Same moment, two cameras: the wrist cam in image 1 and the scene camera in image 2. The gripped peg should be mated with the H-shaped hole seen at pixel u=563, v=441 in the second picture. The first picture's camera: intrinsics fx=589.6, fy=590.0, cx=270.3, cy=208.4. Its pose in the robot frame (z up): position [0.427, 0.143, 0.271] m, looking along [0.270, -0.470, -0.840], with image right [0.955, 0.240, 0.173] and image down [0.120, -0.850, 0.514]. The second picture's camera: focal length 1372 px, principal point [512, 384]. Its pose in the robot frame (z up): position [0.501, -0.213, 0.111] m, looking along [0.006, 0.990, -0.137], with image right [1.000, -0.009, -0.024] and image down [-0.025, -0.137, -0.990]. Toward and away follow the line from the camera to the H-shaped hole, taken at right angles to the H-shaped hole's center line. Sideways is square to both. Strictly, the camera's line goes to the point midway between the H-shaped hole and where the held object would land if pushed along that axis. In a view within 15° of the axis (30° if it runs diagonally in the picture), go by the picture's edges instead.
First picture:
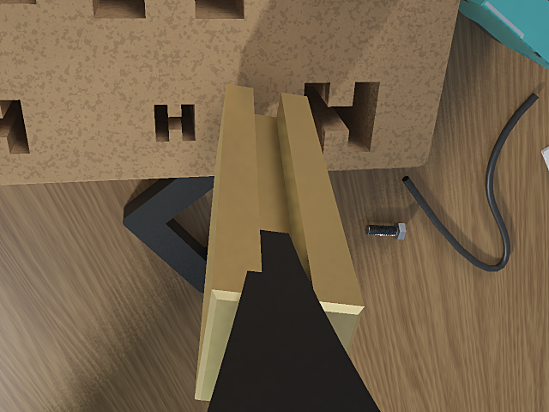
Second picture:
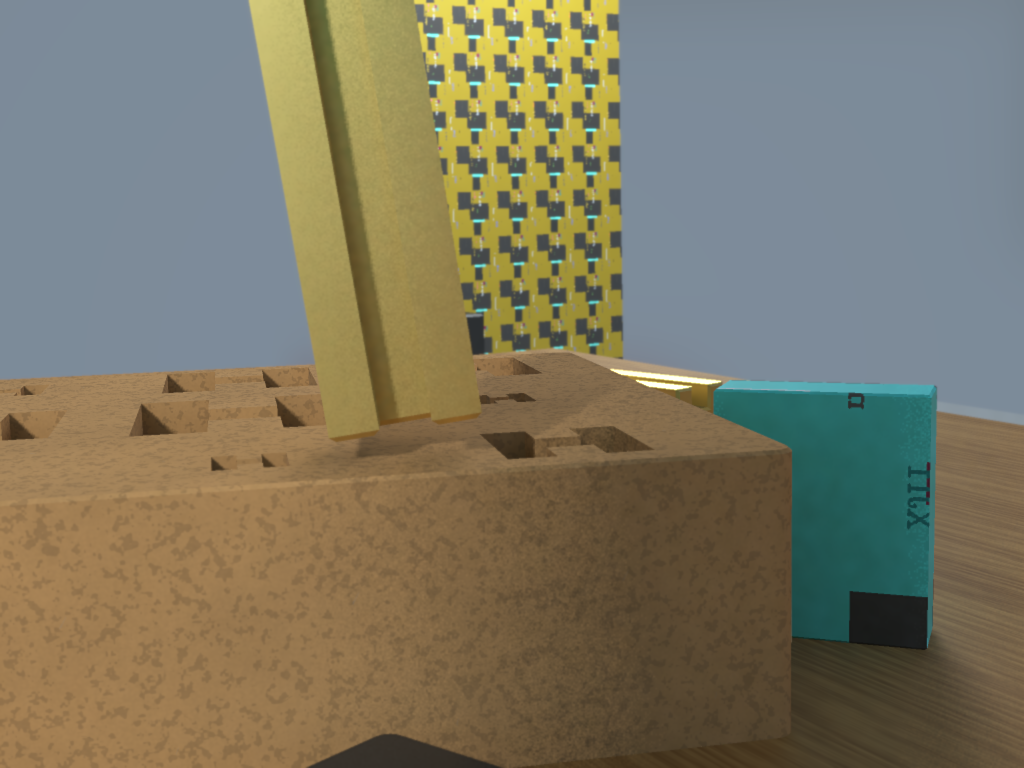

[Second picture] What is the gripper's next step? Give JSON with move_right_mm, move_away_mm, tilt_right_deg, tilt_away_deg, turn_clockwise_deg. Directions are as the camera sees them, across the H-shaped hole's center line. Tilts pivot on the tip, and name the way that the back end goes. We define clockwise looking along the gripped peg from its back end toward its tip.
{"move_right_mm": 32.3, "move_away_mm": 5.5, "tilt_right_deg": 8, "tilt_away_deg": 1, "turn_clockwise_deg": -7}
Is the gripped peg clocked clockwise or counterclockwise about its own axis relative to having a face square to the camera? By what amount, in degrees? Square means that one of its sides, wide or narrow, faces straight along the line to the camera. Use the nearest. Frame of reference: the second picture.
1° clockwise
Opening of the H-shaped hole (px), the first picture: [338, 118]
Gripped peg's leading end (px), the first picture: [260, 126]
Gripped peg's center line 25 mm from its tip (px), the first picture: [262, 154]
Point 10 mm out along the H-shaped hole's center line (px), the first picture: [345, 128]
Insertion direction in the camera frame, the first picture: [-0.17, -0.51, 0.84]
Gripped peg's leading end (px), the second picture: [406, 418]
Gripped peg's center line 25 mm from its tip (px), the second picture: [385, 297]
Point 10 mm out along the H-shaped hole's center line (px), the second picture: [562, 394]
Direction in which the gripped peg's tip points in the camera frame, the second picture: [0.16, 0.98, 0.16]
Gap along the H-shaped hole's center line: 7 mm
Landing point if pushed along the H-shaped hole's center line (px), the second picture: [407, 450]
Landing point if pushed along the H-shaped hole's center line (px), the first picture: [257, 119]
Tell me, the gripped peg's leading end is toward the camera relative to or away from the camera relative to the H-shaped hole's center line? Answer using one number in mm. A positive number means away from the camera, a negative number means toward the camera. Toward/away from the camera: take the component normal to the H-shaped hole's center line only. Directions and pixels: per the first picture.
-17
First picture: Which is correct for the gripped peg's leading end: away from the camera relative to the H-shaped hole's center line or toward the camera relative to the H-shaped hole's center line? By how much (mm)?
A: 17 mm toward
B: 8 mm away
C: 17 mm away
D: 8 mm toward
A
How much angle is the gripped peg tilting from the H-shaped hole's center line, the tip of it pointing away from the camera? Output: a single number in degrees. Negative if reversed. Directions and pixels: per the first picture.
4
